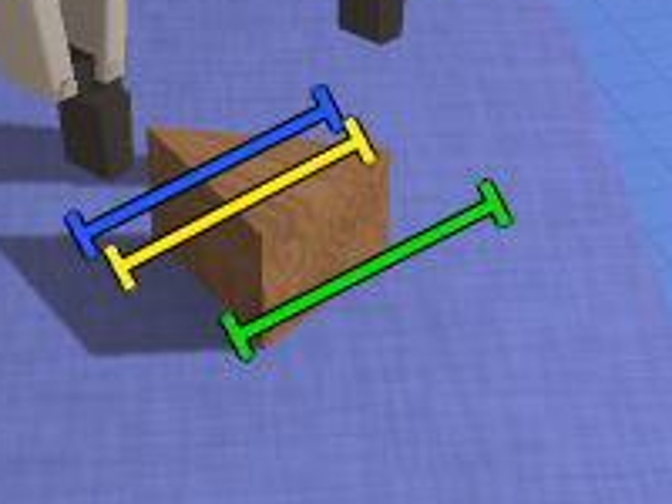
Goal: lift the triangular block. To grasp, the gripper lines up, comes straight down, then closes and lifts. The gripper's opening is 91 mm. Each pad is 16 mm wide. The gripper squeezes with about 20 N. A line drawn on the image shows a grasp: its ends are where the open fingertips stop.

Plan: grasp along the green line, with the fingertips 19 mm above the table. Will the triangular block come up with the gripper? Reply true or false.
false
